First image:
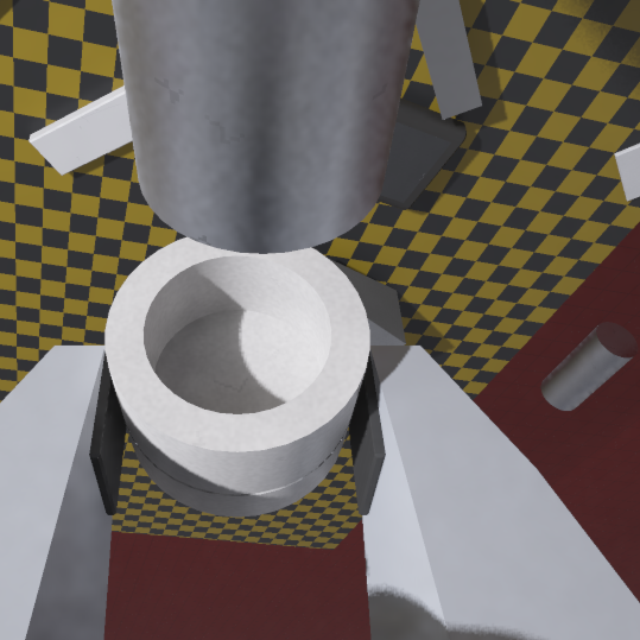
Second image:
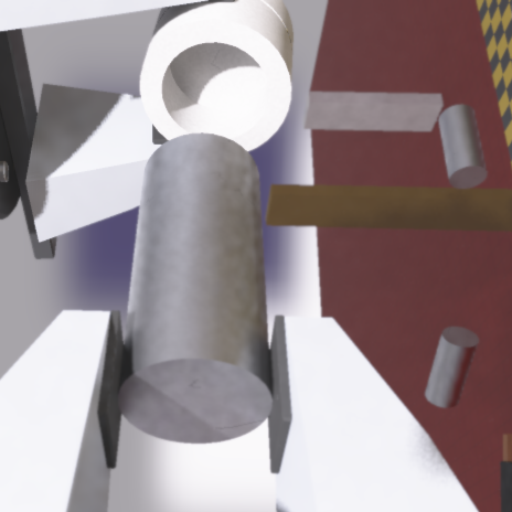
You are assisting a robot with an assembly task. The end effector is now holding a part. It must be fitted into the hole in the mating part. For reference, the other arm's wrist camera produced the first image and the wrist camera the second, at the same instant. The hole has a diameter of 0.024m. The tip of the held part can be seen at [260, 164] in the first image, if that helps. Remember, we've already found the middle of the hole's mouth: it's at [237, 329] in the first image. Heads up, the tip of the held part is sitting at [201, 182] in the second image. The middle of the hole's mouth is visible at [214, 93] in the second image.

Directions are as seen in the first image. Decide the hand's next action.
Tilt the part's back end 5 deg toward the camera, pivoting on its tip. Move the part 0.22 cm left. Then guide it straight in.

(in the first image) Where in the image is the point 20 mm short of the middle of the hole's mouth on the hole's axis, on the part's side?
[237, 225]

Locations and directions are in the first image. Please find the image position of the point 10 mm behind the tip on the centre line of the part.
[263, 68]

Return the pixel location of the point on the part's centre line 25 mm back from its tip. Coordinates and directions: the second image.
[198, 272]

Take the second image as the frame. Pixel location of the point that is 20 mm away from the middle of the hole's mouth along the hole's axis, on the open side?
[205, 147]

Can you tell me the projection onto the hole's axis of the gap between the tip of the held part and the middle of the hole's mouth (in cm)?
2.85

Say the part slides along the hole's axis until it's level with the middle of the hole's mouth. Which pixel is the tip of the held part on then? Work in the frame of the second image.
[214, 102]

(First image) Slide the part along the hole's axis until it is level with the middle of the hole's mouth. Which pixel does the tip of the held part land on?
[254, 329]
